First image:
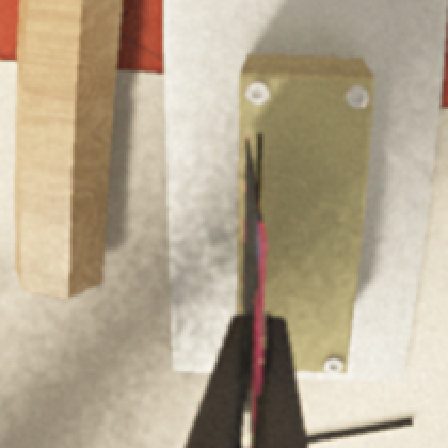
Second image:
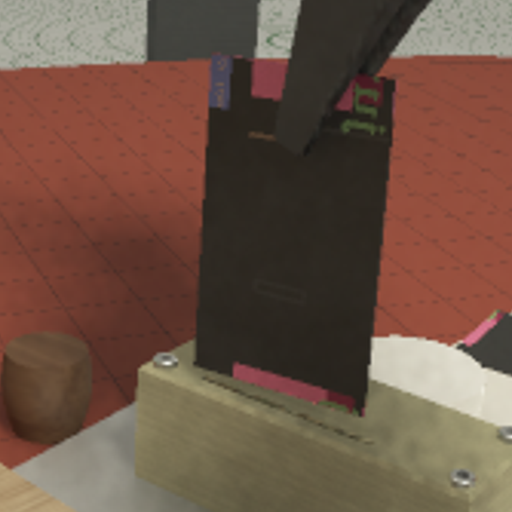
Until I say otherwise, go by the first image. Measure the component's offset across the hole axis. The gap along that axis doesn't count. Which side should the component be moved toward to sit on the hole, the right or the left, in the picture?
right
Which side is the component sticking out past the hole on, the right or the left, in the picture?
left
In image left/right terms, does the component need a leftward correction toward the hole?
No
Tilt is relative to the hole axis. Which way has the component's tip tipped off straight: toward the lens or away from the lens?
Away from the lens, by 5°.
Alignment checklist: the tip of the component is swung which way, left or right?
left
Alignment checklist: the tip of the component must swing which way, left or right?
right
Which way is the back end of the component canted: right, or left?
It's canted right.
